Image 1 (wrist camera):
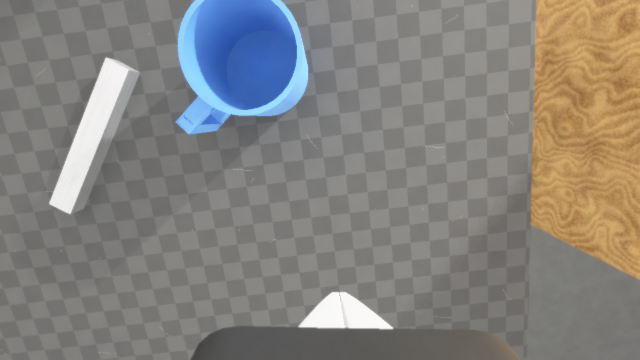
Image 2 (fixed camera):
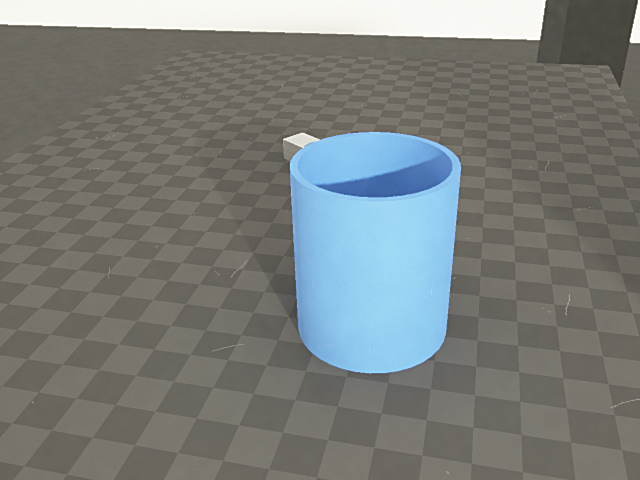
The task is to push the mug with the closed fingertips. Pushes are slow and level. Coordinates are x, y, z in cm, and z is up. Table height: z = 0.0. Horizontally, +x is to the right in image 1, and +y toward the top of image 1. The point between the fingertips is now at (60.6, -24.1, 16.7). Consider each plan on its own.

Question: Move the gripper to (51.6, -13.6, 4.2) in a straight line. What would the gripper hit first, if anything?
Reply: The mug

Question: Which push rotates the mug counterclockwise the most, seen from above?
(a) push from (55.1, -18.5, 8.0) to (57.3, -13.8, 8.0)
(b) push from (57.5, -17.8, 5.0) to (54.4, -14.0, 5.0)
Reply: (a)

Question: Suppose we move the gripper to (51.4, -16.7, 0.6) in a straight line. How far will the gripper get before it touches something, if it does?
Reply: About 15.6 cm

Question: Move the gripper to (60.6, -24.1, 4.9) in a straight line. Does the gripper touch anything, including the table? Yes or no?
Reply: No

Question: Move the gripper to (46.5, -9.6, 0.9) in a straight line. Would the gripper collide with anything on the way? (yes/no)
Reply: yes
